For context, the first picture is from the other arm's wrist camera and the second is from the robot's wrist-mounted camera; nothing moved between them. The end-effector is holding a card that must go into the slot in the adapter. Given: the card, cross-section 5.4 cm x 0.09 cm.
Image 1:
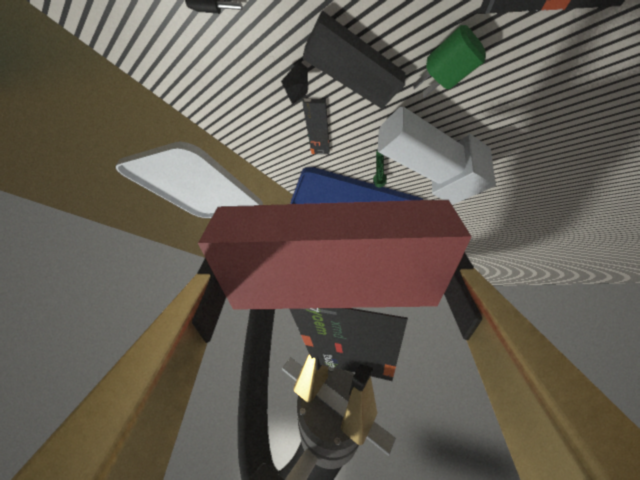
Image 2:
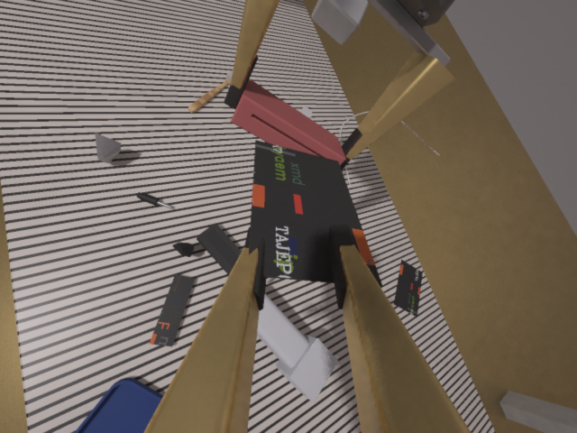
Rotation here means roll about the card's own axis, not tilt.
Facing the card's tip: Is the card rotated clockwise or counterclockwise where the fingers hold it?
Counterclockwise
